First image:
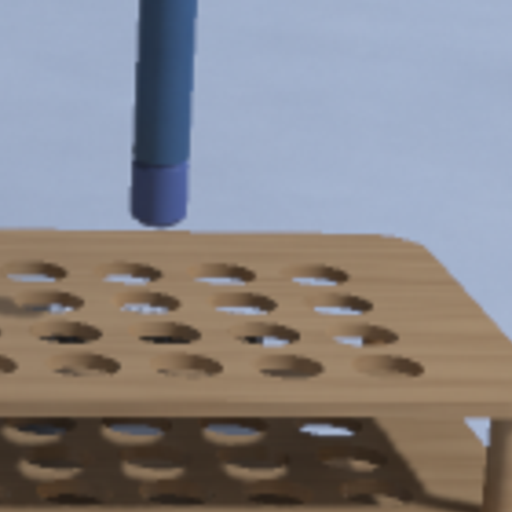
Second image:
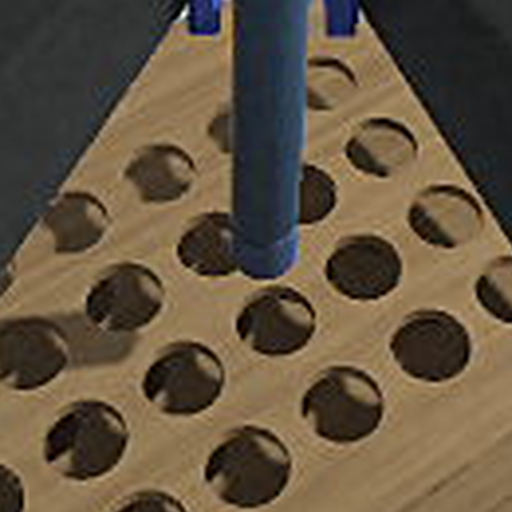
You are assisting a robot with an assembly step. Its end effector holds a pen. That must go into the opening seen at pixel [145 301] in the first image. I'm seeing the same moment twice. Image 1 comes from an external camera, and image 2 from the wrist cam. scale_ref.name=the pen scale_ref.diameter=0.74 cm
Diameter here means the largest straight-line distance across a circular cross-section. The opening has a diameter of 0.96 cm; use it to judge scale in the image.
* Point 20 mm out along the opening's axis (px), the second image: [212, 142]
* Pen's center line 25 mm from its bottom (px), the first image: [166, 35]
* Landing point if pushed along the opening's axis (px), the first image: [149, 333]
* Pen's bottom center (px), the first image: [157, 220]
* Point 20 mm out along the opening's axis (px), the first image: [156, 157]
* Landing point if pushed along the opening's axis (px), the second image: [262, 330]

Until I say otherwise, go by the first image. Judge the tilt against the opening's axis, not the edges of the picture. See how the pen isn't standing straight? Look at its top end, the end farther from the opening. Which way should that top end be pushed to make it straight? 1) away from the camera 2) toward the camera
1
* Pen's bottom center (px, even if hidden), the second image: [263, 255]
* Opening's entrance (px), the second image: [214, 243]

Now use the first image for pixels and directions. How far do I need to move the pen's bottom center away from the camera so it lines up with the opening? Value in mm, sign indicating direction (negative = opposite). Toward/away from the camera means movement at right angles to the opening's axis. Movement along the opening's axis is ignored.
13.6

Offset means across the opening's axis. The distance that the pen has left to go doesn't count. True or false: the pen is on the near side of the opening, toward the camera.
True
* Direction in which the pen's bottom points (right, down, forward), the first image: [-0.04, 0.95, 0.31]

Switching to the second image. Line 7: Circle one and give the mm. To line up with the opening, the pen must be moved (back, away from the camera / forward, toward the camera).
Back, away from the camera, 12.3 mm

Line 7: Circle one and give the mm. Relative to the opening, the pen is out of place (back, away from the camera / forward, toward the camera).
Forward, toward the camera, 12.3 mm
